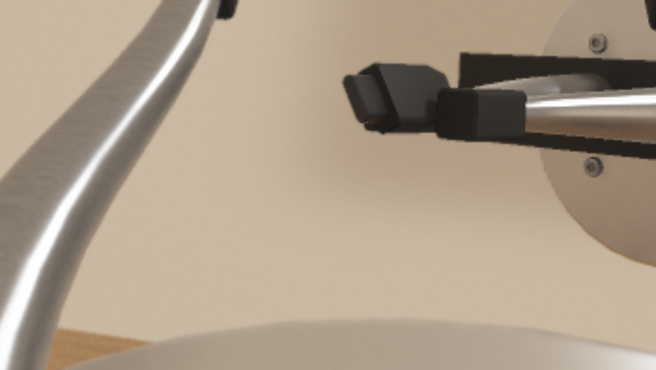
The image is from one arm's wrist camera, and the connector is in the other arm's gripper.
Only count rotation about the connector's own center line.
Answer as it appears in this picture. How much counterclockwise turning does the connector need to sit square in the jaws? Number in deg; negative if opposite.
-29
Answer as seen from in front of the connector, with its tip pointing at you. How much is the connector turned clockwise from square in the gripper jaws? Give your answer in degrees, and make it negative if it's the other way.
-29
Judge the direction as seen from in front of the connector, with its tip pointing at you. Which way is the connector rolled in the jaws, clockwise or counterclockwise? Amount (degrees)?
counterclockwise, 29°
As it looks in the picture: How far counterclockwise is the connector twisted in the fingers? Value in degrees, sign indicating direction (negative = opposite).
29
